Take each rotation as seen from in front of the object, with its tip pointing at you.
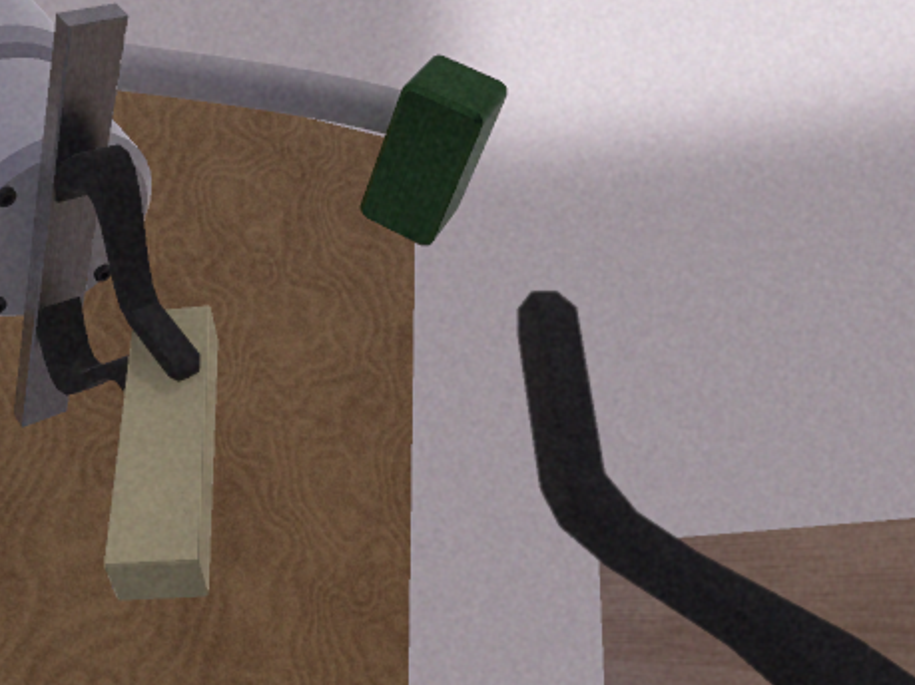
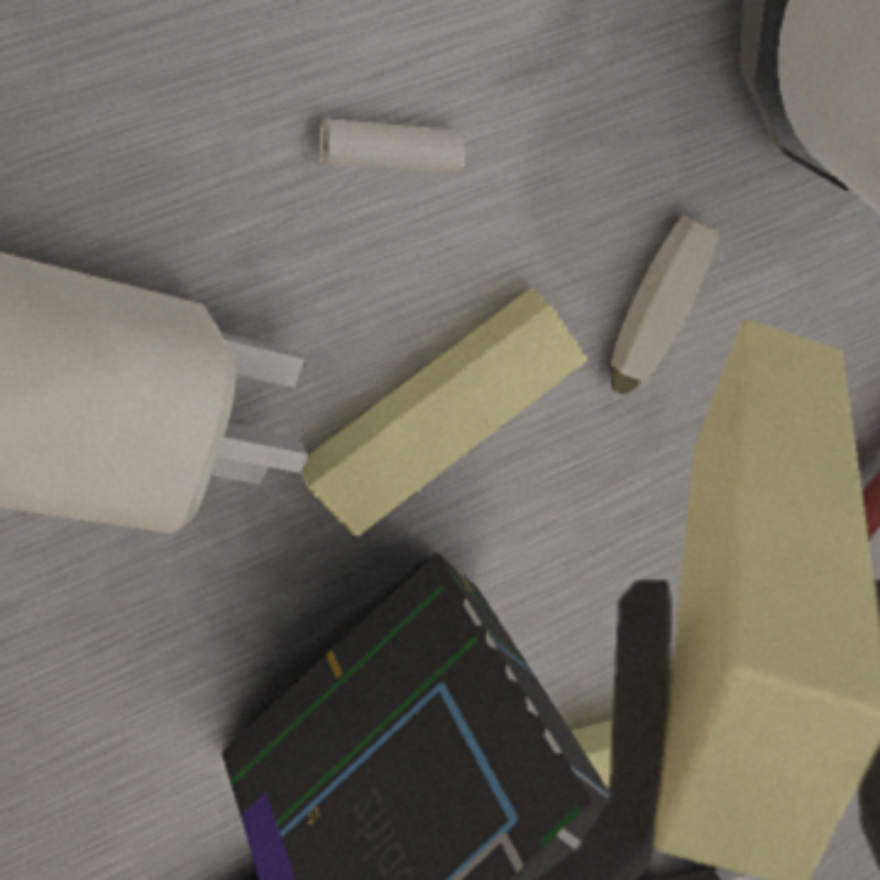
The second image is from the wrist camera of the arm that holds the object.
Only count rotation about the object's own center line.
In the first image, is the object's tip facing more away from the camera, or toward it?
Toward

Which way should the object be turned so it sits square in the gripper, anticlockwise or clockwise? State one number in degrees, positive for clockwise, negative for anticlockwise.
+20
